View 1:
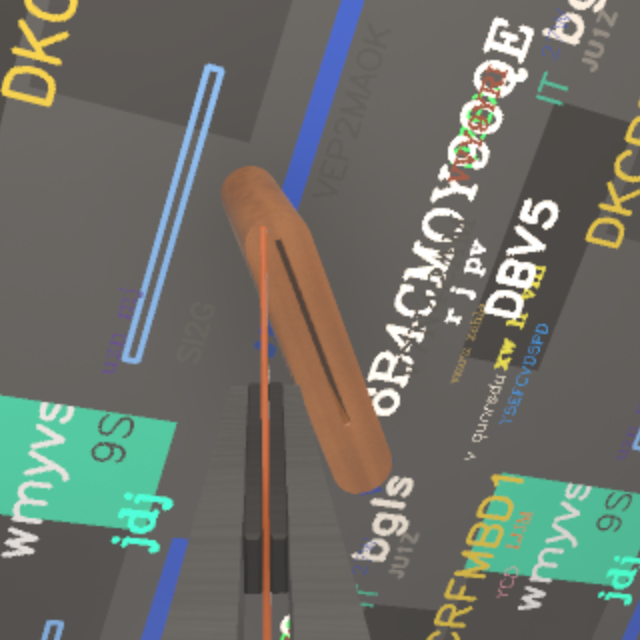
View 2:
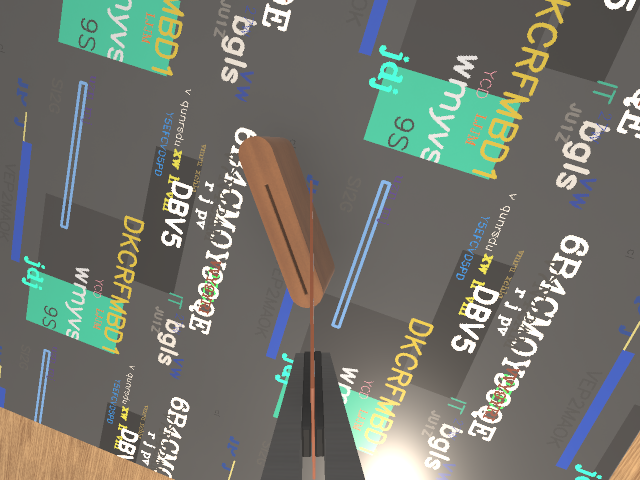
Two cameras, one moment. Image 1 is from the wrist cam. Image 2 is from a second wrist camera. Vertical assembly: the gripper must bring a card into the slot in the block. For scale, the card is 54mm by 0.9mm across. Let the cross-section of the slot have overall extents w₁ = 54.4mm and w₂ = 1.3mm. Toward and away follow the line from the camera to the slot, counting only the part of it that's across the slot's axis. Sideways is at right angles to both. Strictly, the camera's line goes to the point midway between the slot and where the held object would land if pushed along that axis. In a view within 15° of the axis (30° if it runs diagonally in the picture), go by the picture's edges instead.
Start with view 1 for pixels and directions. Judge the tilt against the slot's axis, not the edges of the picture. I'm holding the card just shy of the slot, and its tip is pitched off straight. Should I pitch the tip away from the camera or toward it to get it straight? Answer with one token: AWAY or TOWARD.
TOWARD
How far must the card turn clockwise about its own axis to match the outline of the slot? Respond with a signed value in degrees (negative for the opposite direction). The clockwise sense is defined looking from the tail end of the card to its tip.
-22
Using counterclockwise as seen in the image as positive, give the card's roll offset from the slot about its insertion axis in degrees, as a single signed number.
-22
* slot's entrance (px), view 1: (314, 336)
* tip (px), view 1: (266, 391)
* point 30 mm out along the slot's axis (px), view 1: (349, 402)
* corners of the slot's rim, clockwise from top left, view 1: (276, 245), (282, 243), (348, 420), (344, 422)
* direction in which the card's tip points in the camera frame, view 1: [-0.01, 0.21, 0.98]
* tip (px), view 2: (311, 234)
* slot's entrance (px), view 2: (286, 240)
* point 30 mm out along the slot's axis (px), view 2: (267, 258)
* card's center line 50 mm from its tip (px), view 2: (312, 330)
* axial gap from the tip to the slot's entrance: 12.3 mm
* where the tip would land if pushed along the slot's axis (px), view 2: (317, 228)
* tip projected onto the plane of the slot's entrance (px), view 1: (257, 365)
